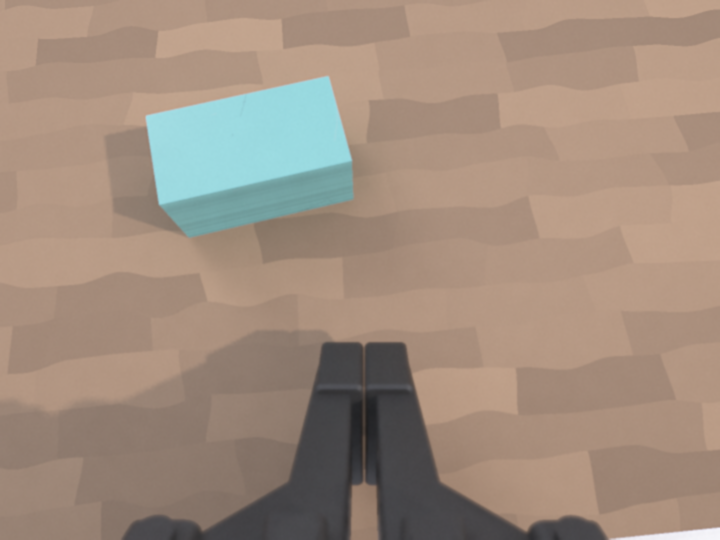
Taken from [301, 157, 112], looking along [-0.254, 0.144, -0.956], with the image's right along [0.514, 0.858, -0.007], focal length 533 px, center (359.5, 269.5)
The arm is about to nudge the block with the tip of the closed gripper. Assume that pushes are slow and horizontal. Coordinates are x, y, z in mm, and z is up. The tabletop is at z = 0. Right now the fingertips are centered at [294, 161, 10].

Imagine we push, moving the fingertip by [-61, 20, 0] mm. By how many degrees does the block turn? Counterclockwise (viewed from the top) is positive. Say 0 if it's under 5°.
66

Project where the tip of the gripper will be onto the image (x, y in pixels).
[298, 98]

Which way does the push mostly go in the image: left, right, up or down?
up

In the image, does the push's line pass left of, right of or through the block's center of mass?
Right of it
